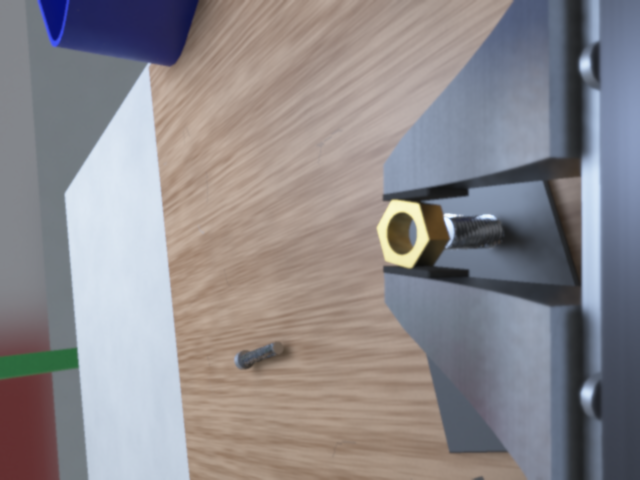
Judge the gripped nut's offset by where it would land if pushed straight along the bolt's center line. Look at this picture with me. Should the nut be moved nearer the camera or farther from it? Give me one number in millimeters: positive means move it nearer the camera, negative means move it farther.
-2.1 mm
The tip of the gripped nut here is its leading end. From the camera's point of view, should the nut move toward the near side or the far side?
Toward the far side.
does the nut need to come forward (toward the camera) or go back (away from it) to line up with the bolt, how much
back, 2.1 mm
